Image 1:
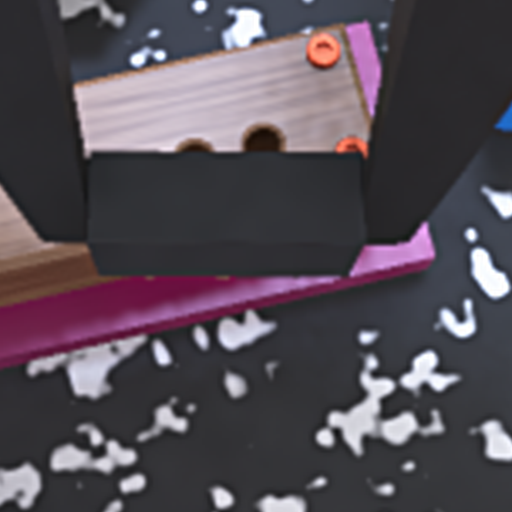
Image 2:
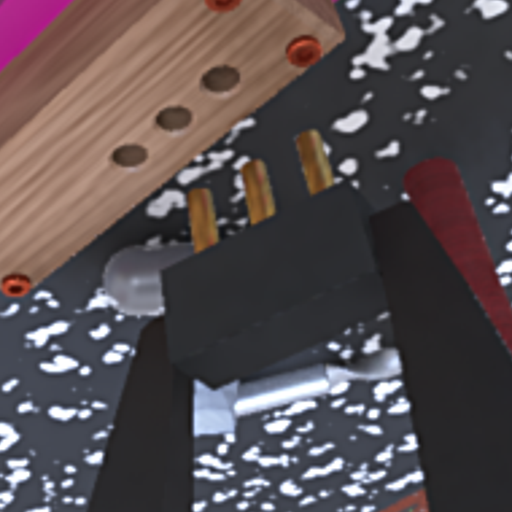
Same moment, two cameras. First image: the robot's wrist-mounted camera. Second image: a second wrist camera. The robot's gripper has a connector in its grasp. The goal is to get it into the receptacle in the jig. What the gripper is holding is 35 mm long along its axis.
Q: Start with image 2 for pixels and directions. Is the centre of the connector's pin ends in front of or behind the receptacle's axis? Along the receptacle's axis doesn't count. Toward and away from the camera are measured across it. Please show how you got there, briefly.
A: Image 2: leading end at [252, 168], receptacle at [174, 121]
Image 1: leading end at [223, 264], receptacle at [194, 159]
Let g be the gap along the axis, d the offset away from image 2's camera, and s the offset to the right in image 2
s ≈ 12.5 mm
In image 2 it looks 10.5 mm out along the axis: 0.73 g + 0.68 d - 0.04 s = 10.5
In image 1 it looks -17.3 mm out along the axis: 0.36 g - 0.81 d - 0.47 s = -17.3
Solving: g = 1.4 mm, d = 14.7 mm
Answer: Behind
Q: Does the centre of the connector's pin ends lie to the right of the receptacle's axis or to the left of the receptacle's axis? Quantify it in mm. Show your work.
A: Leading end at [252, 168], receptacle at [174, 121]
Gap along the axis ≈ 1.3 mm
Pushed straight in, it lands at [251, 162]
Its miss has a component of 69.0 px to the right
Scale that way ≈ 5.51 px/mm
Offset = 69.0 / 5.51 = 12.5 mm
Answer: Right, 12.5 mm
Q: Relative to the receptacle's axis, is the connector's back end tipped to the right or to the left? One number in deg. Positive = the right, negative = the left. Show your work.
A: Leading end at [252, 168]
30 mm back along its center line: [284, 309]
If it were straight, that would be at [282, 310]
The difference has a component of 2.0 px to the right
At about 6.19 px/mm, that's 2.0 / 6.19 = 0.3 mm
Its back end leans asin(0.3 / 30) = 1° that way, so its leading end points to the left
Answer: 1
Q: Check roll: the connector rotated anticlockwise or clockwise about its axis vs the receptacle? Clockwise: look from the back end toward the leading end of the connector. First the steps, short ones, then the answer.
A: Across its leading end, its midline runs from [189, 200] to [318, 134]
Matched to the receptacle, that would run from [200, 208] to [308, 125]
So it's rolled about 14° clockwise
Answer: Clockwise
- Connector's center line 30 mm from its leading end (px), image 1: [225, 207]
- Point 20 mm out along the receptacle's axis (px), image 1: [191, 112]
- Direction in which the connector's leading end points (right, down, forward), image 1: [0.00, 0.20, 0.98]
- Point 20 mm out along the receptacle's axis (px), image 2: [186, 212]
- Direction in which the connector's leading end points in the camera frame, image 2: [-0.16, -0.66, 0.73]
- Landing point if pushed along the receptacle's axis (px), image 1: [223, 266]
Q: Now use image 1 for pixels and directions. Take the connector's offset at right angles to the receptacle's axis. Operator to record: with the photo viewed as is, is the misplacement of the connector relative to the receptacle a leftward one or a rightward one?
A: Rightward
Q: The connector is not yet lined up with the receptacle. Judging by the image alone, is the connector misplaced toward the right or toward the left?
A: Toward the right
